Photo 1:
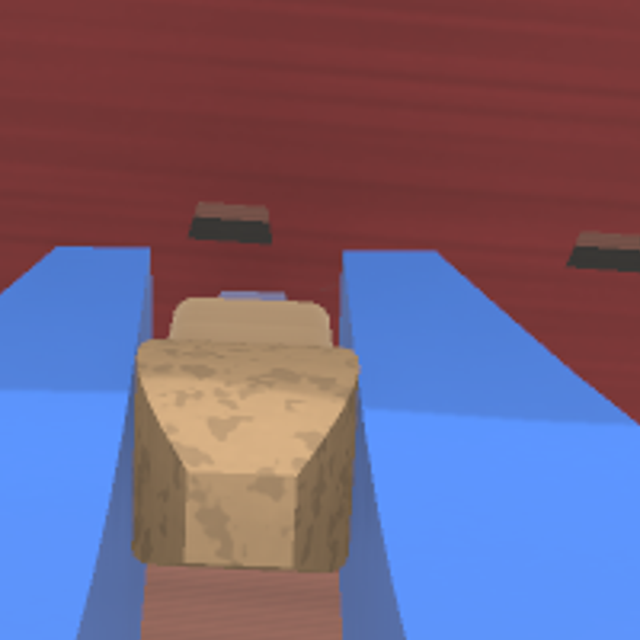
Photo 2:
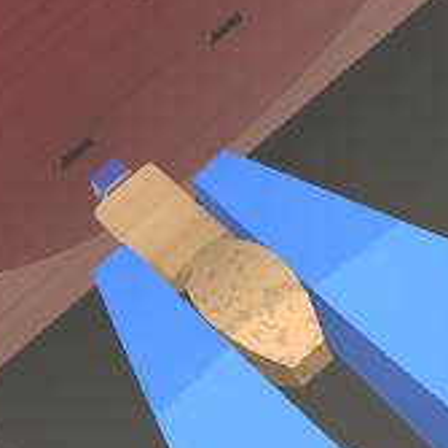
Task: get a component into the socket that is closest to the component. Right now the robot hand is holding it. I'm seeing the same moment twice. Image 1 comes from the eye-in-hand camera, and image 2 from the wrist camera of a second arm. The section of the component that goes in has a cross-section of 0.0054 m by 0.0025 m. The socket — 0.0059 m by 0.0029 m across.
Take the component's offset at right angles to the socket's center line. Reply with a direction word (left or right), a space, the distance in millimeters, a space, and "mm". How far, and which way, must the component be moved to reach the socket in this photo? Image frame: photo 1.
left 2 mm

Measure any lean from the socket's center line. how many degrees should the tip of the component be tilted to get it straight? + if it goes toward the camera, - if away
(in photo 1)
+19.6°

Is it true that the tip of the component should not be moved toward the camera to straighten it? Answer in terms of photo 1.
No

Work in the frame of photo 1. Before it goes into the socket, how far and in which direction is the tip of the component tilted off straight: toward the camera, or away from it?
19.6° away from the camera

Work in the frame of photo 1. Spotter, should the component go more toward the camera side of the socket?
Yes

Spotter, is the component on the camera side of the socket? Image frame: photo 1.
No

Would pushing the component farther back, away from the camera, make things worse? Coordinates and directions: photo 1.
Yes
